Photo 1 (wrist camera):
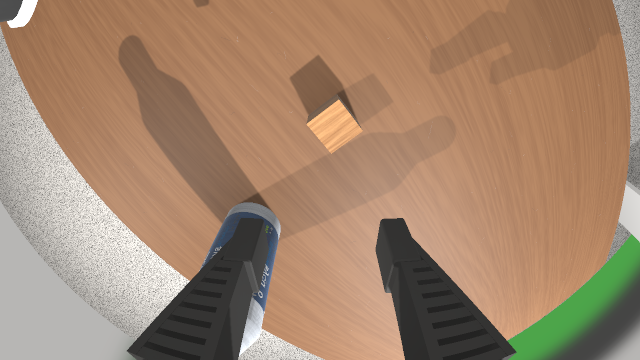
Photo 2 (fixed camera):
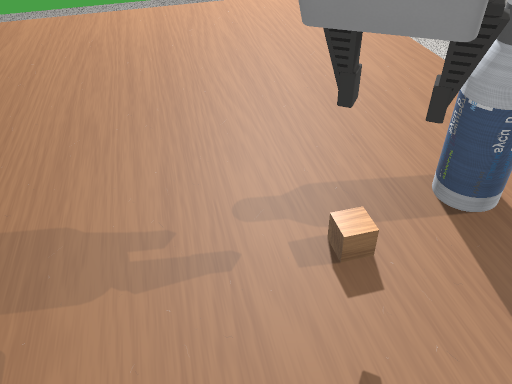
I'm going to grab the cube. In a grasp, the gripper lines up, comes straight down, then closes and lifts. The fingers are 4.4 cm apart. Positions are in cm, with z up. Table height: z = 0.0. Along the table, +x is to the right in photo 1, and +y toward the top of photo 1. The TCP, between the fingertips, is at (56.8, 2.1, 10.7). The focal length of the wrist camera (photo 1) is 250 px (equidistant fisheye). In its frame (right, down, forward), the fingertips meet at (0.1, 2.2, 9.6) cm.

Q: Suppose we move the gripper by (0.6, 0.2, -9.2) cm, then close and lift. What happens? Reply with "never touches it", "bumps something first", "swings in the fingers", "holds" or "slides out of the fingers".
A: slides out of the fingers
